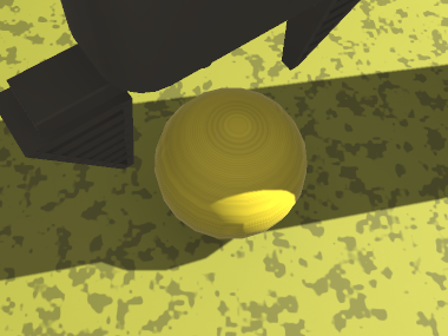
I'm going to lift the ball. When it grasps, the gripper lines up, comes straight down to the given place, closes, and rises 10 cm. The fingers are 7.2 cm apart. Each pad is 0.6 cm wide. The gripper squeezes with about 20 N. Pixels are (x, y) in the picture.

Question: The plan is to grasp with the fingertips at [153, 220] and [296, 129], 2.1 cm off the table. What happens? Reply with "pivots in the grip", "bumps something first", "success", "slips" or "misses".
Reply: success
